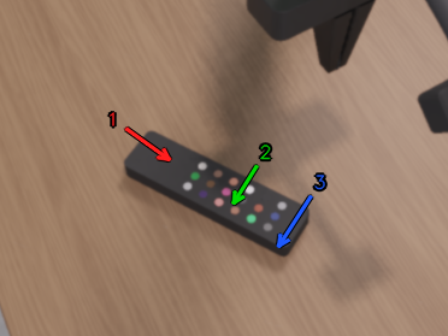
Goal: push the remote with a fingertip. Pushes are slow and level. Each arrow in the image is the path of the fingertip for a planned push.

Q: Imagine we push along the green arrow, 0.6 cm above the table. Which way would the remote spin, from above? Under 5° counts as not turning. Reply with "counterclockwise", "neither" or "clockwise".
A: clockwise

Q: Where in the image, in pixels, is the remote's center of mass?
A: (215, 191)

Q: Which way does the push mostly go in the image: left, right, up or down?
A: down

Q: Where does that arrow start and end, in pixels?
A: From (256, 166) to (233, 202)
